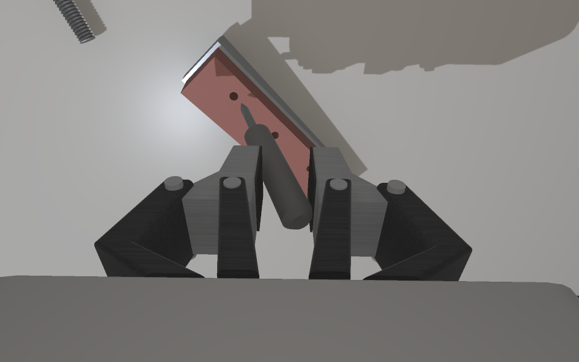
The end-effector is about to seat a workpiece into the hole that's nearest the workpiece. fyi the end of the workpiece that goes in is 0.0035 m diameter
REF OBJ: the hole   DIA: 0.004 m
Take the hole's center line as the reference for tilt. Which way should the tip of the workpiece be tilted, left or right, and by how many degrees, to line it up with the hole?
Right, 16 degrees

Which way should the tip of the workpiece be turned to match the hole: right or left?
Right

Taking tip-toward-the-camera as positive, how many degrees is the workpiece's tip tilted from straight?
7 degrees

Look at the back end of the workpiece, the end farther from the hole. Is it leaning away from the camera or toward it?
Away

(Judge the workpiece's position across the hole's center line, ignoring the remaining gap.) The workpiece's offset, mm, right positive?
3.7 mm

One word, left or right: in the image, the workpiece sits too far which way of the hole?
right
